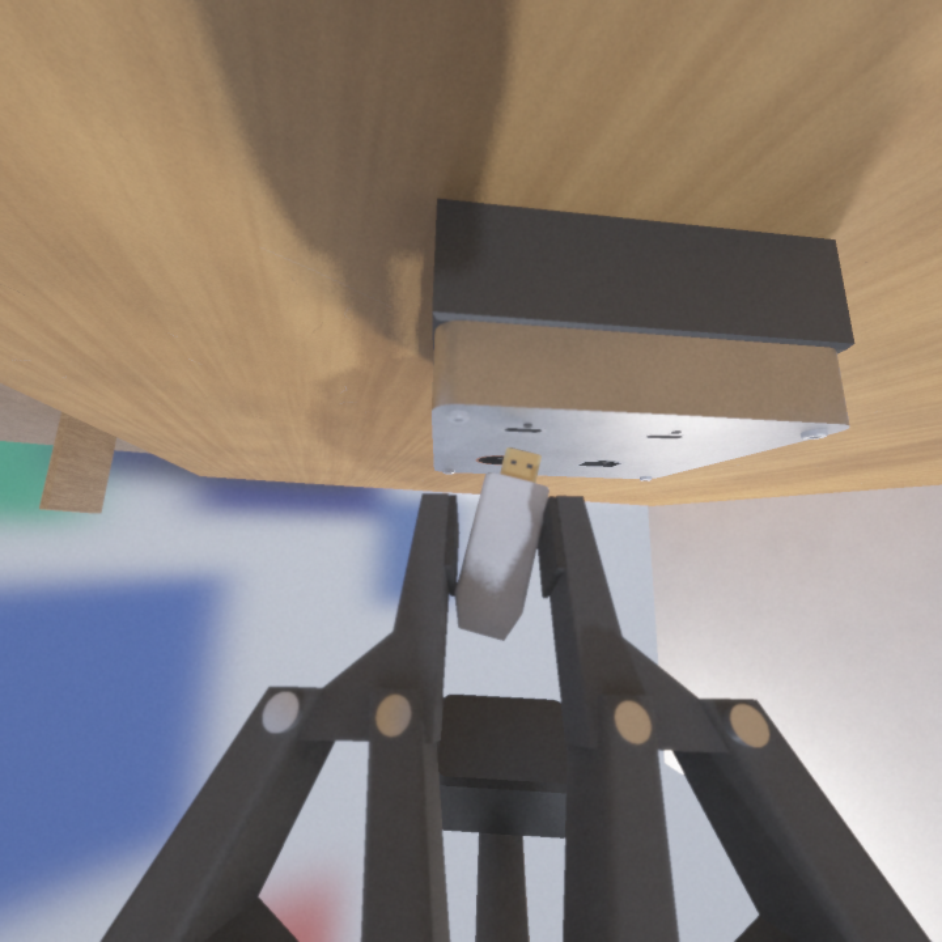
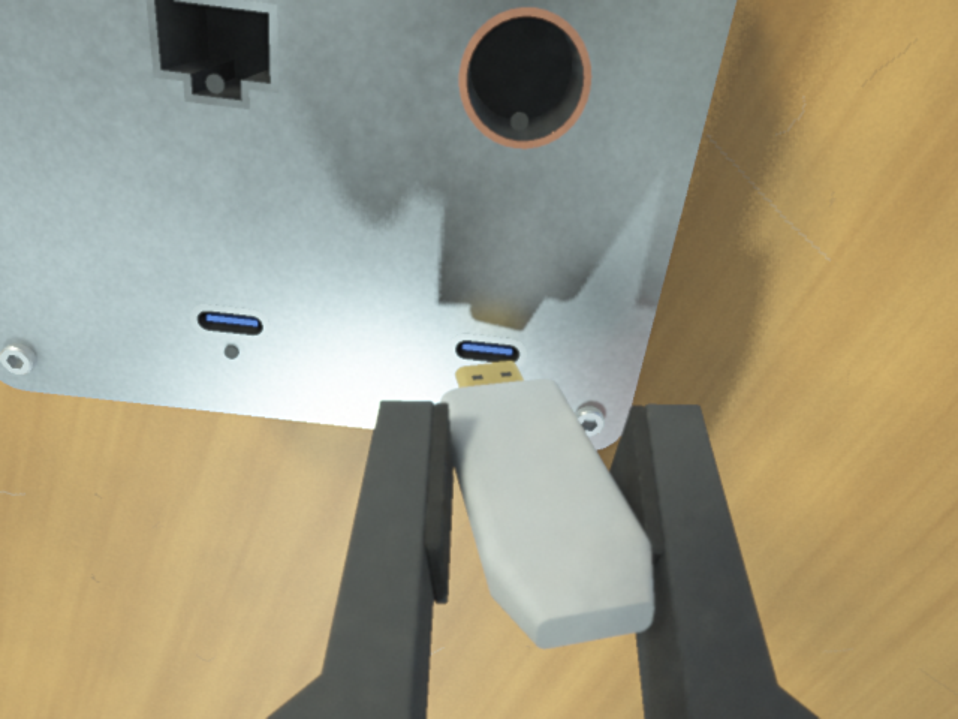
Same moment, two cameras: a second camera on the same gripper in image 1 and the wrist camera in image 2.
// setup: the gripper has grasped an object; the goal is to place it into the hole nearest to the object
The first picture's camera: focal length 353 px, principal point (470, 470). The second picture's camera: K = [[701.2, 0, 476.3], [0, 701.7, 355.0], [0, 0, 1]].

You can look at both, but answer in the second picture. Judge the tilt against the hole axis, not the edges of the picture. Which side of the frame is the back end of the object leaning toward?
Right
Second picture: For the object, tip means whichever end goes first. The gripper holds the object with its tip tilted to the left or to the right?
The tip is tilted to the left.
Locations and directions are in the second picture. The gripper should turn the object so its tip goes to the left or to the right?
So the tip goes to the right.
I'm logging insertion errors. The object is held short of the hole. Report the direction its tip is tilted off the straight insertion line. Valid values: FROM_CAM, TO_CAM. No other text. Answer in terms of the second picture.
TO_CAM
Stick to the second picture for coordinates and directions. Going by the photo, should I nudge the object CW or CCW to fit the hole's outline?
Nudge it 6° CW.
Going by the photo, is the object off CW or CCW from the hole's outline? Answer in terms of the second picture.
It's off 6° CCW.
